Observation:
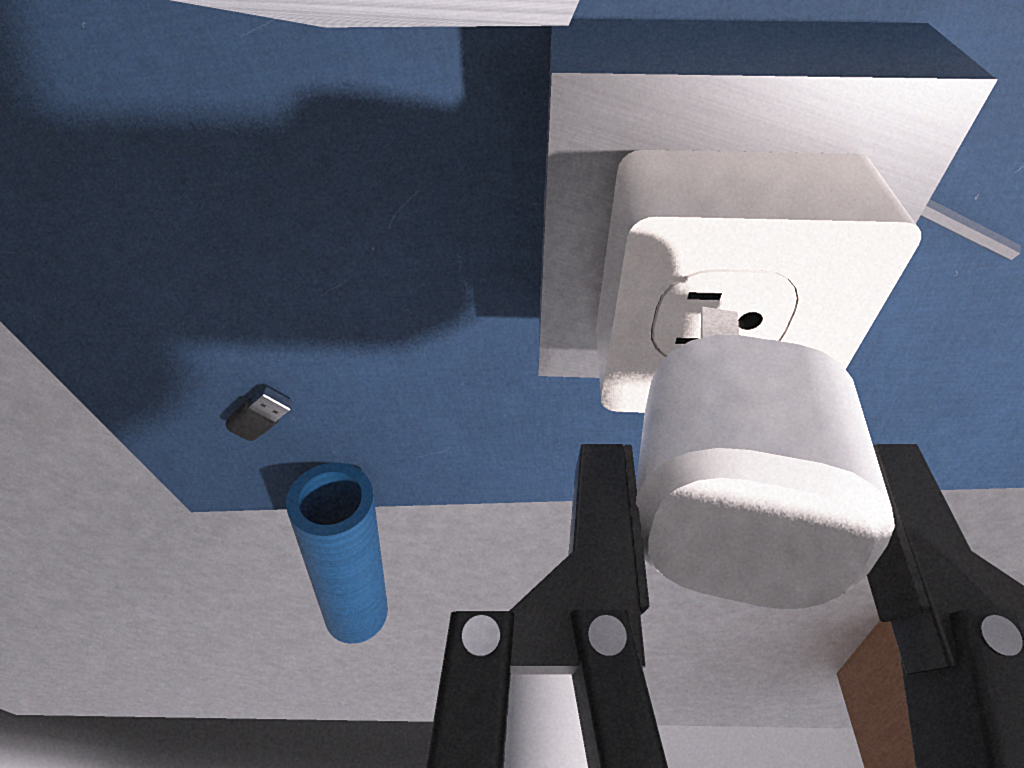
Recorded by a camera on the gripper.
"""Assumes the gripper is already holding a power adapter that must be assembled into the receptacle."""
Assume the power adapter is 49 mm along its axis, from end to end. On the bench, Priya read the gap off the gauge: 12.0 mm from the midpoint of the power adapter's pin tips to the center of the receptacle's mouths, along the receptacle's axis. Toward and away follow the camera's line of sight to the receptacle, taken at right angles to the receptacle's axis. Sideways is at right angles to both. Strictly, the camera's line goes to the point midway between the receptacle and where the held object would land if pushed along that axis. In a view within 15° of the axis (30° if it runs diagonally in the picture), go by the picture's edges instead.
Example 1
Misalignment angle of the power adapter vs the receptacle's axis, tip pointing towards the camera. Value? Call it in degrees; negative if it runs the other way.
-13.2
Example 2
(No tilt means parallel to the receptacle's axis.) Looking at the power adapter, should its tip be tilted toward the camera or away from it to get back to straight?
toward
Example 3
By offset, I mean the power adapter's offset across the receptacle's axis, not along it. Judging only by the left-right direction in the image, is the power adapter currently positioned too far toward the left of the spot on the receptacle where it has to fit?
No
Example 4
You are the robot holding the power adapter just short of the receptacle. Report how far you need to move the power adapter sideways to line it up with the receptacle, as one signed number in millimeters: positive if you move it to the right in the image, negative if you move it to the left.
-1.8 mm
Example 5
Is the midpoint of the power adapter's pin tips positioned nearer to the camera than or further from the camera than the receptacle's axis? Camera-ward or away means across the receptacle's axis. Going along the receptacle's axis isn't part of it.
nearer
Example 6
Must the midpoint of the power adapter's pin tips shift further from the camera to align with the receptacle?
yes
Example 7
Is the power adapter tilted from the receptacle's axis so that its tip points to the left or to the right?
right
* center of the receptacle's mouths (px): (722, 320)
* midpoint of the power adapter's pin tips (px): (738, 343)
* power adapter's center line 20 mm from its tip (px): (743, 409)
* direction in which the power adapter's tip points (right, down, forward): [0.24, -0.60, 0.76]
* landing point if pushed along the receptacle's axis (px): (726, 303)
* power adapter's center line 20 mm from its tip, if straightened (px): (762, 425)
